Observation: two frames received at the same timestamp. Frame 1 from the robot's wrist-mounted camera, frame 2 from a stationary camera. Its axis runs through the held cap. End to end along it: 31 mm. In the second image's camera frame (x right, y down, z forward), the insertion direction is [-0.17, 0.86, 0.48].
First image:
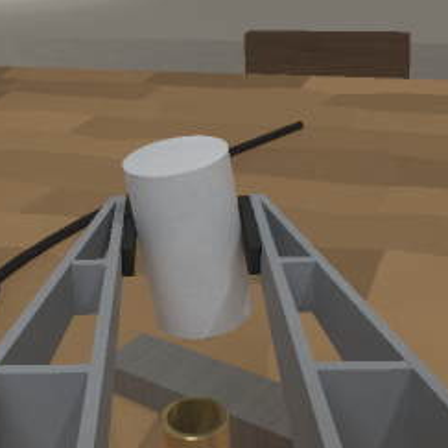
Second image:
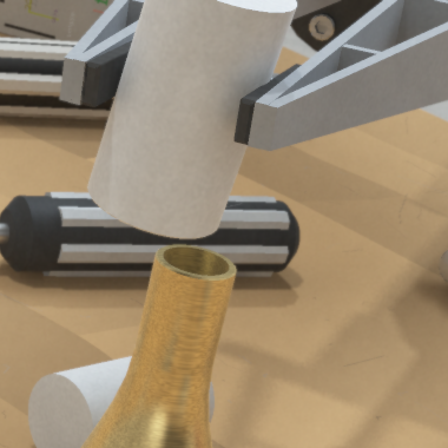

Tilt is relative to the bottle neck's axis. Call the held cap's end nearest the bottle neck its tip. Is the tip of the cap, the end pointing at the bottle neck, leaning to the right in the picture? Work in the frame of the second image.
No

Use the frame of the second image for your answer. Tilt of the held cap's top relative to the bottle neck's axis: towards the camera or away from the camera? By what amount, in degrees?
1.5° towards

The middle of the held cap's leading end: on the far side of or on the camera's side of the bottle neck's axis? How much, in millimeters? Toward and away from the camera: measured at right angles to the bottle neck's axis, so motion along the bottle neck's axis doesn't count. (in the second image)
13.1 mm to the camera's side

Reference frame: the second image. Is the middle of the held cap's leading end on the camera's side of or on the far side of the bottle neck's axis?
Camera's side

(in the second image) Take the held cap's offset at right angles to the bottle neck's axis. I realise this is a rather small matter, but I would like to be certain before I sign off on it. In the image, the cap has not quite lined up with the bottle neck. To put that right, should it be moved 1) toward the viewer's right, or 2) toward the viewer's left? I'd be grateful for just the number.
1
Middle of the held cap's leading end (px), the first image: (204, 312)
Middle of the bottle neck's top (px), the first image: (194, 416)
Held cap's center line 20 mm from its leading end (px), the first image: (186, 213)
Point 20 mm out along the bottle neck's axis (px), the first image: (186, 313)
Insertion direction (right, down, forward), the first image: [0.08, 0.93, 0.35]
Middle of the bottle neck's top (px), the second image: (196, 261)
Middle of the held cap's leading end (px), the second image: (152, 206)
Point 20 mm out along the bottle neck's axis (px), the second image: (227, 126)
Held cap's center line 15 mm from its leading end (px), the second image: (187, 101)
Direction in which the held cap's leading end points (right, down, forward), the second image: [-0.26, 0.82, 0.51]
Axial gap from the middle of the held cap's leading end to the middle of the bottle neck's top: 11.4 mm
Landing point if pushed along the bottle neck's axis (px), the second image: (135, 284)
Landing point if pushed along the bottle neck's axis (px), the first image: (208, 365)
